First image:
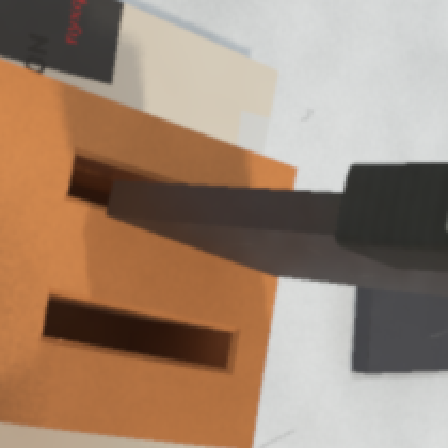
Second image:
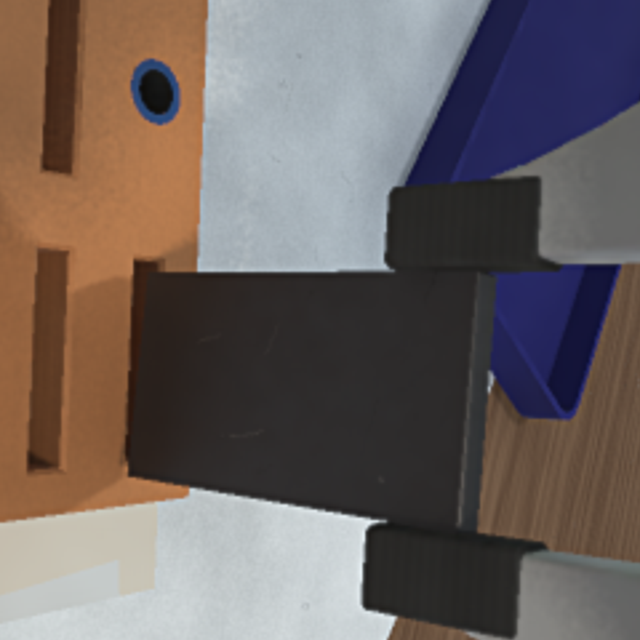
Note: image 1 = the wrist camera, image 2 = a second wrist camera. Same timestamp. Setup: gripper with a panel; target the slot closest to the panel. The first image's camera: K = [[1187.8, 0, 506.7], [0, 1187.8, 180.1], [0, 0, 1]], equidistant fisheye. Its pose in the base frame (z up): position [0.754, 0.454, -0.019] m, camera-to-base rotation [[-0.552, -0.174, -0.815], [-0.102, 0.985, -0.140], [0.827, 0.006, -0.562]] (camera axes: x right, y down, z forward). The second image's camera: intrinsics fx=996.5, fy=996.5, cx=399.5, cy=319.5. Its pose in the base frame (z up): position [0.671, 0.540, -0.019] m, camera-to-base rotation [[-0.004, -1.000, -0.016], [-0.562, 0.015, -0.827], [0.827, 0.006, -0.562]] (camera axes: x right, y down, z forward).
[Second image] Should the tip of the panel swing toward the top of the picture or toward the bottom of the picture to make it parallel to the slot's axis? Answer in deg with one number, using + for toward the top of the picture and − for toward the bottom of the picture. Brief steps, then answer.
Tip at (148, 374)
50 mm back along its center line: (448, 399)
If it were straight, that would be at (453, 390)
The difference has a component of 8.8 px toward the bottom of the picture
At about 8.98 px/mm, that's 8.8 / 8.98 = 1.0 mm
Its tail end leans asin(1.0 / 50) = 1° that way, so its tip points toward the top of the picture
So: -1

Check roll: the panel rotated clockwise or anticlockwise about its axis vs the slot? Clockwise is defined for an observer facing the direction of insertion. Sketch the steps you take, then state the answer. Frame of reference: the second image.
Across its tip, its midline runs from (137, 476) to (158, 274)
Matched to the slot, that would run from (142, 475) to (153, 273)
So it's rolled about 4° clockwise
So: Clockwise

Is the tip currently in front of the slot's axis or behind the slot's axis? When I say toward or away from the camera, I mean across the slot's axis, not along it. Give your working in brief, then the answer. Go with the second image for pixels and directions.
The second image: tip at (148, 374), slot at (145, 360)
The first image: tip at (197, 231), slot at (169, 203)
Let g be the gap along the axis, d the offset away from the second image's camera, and s the offset downward in the second image
s ≈ 2.0 mm
In the second image it looks 0.5 mm out along the axis: 0.66 g + 0.75 d - 0.01 s = 0.5
In the first image it looks 3.2 mm across the axis (down is positive): -0.97 d + 0.23 s = 3.2
Solving: g = 4.0 mm, d = -2.8 mm
So: In front

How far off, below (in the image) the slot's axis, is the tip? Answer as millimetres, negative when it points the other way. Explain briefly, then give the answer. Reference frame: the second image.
Tip at (148, 374), slot at (145, 360)
Gap along the axis ≈ 4.0 mm
Pushed straight in, it lands at (128, 373)
Its miss has a component of 13.7 px toward the bottom of the picture
Scale that way ≈ 6.97 px/mm
Offset = 13.7 / 6.97 = 2.0 mm
So: 2.0

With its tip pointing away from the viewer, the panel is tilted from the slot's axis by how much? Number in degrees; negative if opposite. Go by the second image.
1

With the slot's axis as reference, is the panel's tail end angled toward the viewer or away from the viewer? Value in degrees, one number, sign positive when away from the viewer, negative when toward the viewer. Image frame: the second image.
-1
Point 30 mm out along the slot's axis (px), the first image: (353, 209)
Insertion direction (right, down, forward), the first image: [-0.83, -0.01, 0.56]
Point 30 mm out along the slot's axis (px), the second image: (305, 367)
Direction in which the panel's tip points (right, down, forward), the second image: [-0.81, -0.02, 0.58]
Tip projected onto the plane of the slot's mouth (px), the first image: (176, 230)
